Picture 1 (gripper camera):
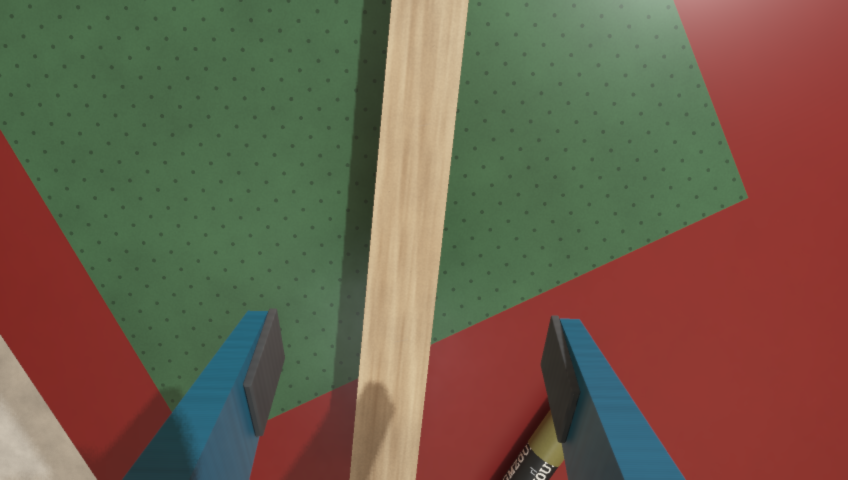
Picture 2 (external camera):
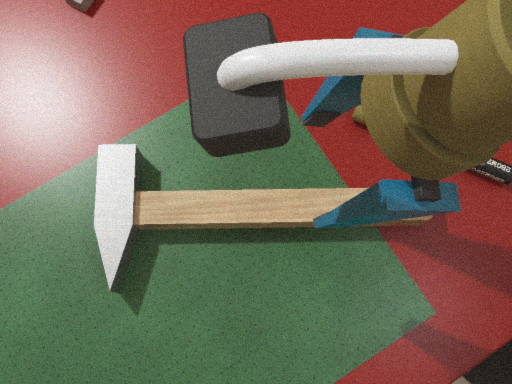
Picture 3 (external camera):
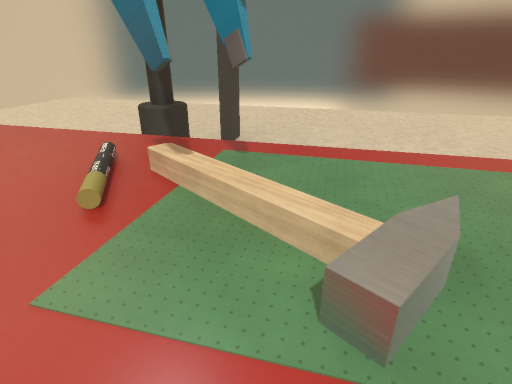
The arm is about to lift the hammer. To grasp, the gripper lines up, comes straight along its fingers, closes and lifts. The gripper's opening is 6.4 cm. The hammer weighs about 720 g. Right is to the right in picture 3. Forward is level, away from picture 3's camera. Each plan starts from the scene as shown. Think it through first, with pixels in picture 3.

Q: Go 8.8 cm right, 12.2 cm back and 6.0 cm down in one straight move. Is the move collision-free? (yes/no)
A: Path of the gripper's tip: (206, 64) to (385, 233)
Height above the table: 10.0 cm to 4.0 cm
Nothing is in the way.
Answer: yes

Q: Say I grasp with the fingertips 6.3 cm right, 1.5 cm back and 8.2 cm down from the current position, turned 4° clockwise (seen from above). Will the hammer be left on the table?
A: Open fingertips: (264, 194) and (318, 172)
Their height above the table: 1.8 cm
Way in: a finger hits the hammer at (252, 184).
Answer: Yes

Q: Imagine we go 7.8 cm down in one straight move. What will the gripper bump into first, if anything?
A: Path of the gripper's tip: (206, 64) to (212, 171)
Height above the table: 10.0 cm to 2.1 cm
Nothing is in the way.
Answer: Nothing
